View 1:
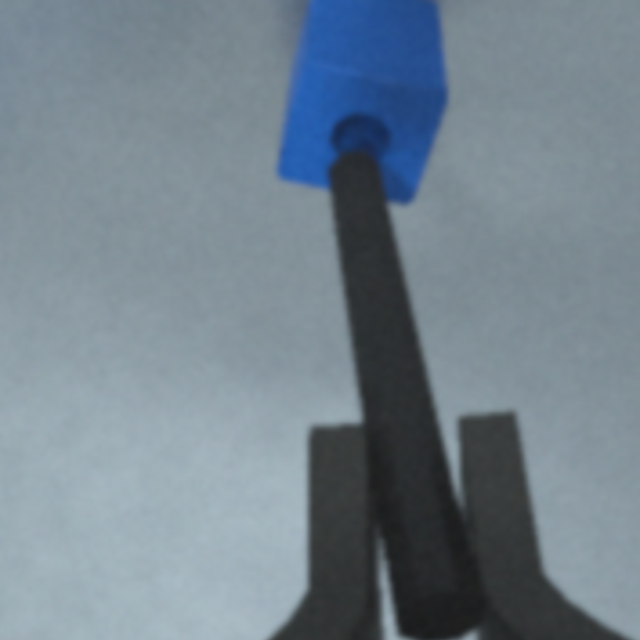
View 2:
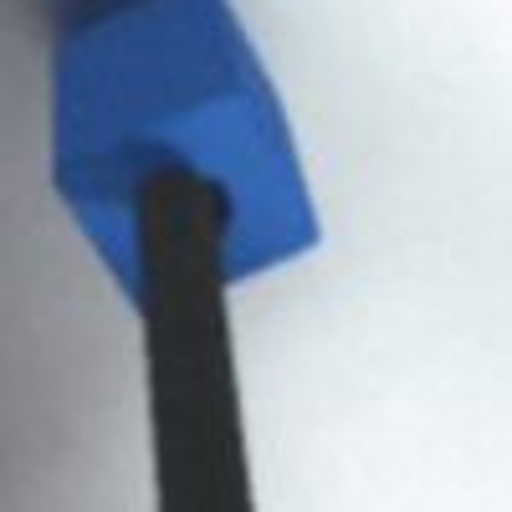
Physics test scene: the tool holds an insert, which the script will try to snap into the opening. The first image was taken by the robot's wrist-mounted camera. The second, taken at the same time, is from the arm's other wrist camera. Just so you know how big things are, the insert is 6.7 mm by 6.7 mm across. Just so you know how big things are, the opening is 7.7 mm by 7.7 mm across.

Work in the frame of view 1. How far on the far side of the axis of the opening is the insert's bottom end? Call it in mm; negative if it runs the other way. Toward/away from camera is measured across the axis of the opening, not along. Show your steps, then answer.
View 1: leading end at (353, 174), opening at (360, 139)
View 2: leading end at (172, 196), opening at (189, 211)
Let g be the gap along the axis, d the offset away from view 1's camera, and s the offset to the right in view 1
s ≈ -0.7 mm
In view 1 it looks 4.5 mm out along the axis: 0.57 g + 0.82 d = 4.5
In view 2 it looks -1.6 mm out along the axis: 0.54 g - 0.72 d + 0.44 s = -1.6
Solving: g = 2.6 mm, d = 3.7 mm
Final answer: +3.7
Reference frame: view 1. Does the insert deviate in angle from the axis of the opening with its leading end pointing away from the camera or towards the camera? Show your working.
Leading end at (353, 174)
50 mm back along its center line: (404, 446)
If it were straight, that would be at (344, 492)
The difference has a component of 40.7 px towards the camera
At about 6.47 px/mm, that's 40.7 / 6.47 = 6.3 mm
Its rear end leans asin(6.3 / 50) = 7° that way, so its leading end points away from the camera
Final answer: away
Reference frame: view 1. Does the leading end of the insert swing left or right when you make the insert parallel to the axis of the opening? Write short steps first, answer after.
Leading end at (353, 174)
50 mm back along its center line: (404, 446)
If it were straight, that would be at (344, 492)
The difference has a component of 58.6 px right
At about 11.1 px/mm, that's 58.6 / 11.1 = 5.3 mm
Its rear end leans asin(5.3 / 50) = 6° that way, so its leading end points left
Final answer: right
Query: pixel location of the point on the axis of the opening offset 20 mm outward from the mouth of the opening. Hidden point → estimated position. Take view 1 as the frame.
(357, 239)
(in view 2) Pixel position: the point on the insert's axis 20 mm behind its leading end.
(190, 367)
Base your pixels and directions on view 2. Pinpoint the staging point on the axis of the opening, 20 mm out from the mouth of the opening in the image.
(211, 348)
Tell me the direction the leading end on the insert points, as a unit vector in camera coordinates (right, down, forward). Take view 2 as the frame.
[-0.09, -0.58, 0.81]
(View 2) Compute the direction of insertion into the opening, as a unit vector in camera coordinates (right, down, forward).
[-0.09, -0.44, 0.89]
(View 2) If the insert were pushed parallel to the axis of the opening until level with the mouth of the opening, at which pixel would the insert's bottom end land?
(169, 180)
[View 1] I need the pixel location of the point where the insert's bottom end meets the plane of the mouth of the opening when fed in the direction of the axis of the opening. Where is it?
(354, 162)
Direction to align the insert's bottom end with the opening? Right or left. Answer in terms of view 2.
right
